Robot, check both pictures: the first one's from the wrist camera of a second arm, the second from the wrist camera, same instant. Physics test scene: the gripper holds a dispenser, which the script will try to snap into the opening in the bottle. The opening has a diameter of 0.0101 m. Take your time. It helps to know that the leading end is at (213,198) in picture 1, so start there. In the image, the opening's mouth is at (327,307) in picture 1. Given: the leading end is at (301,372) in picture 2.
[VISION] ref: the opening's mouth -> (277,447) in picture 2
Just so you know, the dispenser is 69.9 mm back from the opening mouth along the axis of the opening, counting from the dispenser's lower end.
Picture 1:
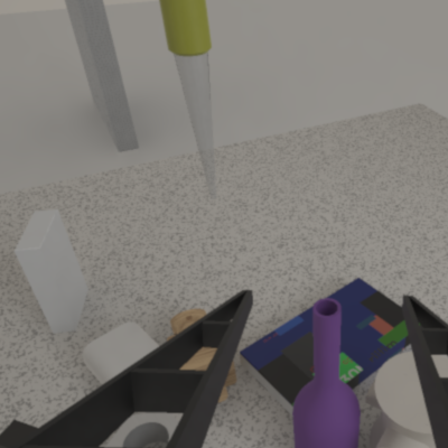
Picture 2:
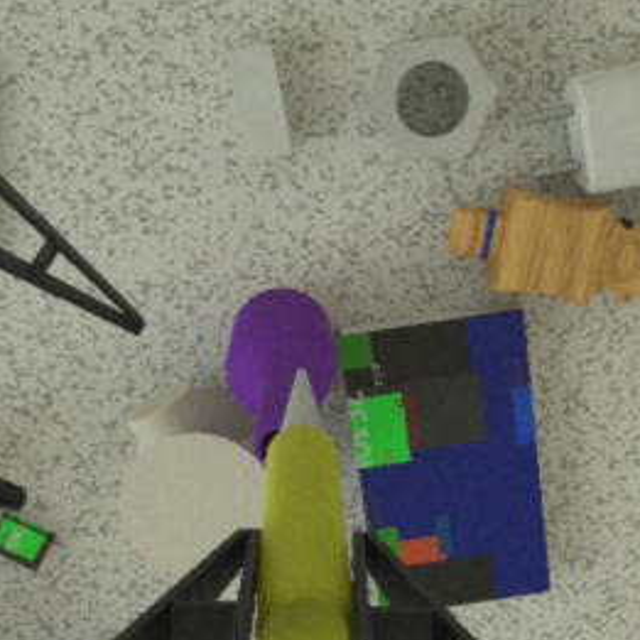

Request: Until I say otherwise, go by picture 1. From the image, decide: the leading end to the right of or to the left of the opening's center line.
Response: left

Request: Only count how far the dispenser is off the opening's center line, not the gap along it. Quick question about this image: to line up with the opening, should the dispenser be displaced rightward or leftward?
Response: It should be displaced rightward.

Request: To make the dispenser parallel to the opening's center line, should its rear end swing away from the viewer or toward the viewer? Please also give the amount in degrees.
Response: 0°

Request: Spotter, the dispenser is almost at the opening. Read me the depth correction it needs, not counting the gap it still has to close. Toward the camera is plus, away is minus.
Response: -13 mm

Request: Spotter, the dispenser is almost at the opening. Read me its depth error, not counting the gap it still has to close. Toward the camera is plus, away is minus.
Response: +13 mm
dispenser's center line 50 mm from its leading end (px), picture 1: (190,47)
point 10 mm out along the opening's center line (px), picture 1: (327,291)
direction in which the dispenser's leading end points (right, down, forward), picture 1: [-0.03, 0.79, 0.61]
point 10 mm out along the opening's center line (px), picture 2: (276,460)
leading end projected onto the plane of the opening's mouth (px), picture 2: (300,297)
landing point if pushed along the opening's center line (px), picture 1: (235,337)

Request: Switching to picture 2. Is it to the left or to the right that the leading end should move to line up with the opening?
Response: left

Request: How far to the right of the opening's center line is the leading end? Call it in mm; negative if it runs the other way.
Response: 5
